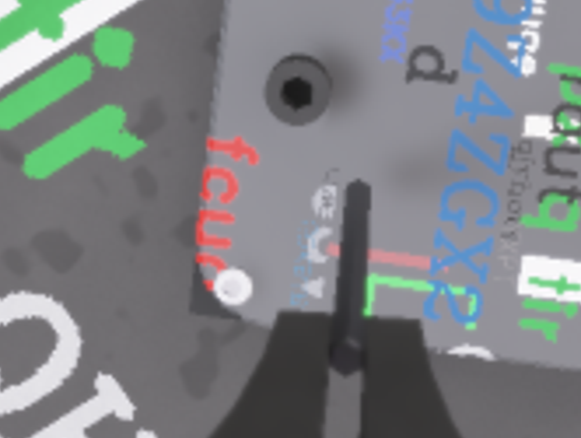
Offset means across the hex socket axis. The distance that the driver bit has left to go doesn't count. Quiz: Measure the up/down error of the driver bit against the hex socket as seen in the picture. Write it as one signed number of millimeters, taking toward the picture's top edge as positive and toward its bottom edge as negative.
-12.1 mm
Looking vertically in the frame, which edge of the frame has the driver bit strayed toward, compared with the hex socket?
The bottom edge
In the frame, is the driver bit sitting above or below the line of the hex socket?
Below
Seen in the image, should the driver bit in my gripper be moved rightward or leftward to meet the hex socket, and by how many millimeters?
Leftward, 7.5 mm
